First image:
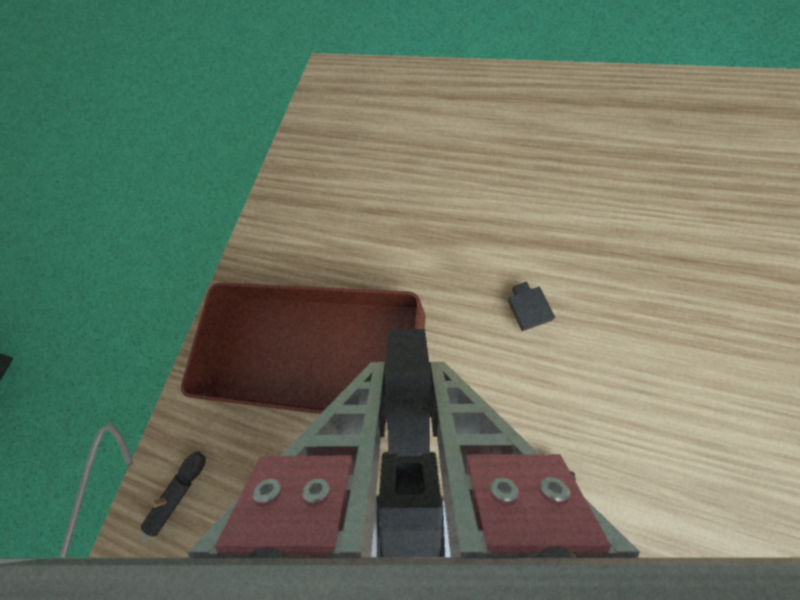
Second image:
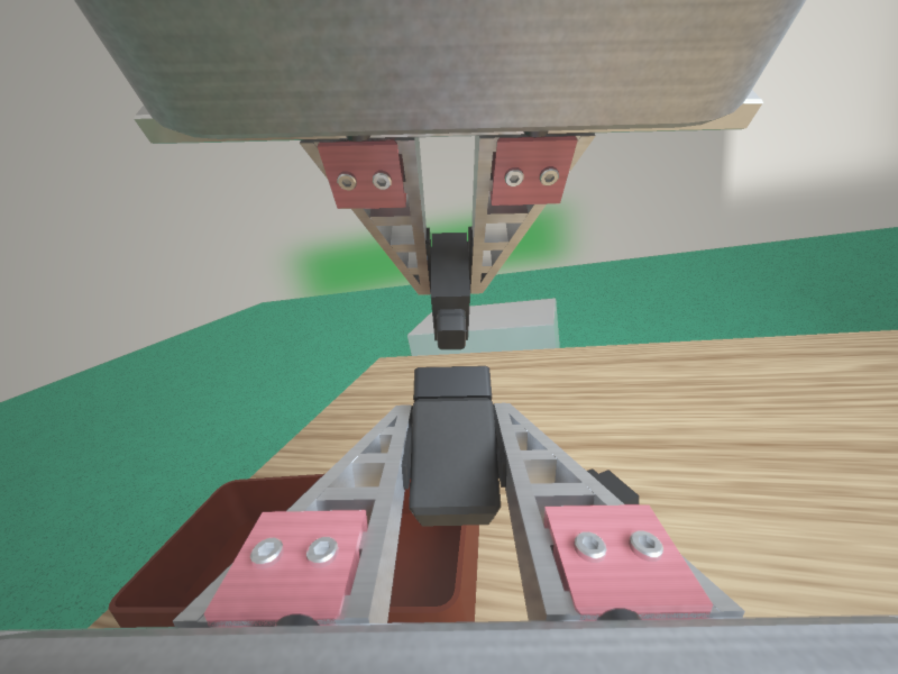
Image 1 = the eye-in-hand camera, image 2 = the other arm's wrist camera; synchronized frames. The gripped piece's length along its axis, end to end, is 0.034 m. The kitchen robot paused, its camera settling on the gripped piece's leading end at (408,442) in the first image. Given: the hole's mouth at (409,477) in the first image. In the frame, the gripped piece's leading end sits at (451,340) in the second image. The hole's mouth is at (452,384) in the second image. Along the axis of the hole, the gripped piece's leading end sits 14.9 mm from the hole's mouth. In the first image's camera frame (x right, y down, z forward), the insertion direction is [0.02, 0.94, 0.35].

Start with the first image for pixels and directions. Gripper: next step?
It's lined up and straight, so guide it straight in.
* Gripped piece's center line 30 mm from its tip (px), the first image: (407,360)
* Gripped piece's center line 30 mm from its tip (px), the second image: (449,267)
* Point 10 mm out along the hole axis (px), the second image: (451,354)
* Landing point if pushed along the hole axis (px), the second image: (452,384)
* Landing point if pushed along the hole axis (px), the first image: (409,476)

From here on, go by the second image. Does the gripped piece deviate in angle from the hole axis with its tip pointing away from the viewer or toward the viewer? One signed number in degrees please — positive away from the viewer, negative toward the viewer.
0
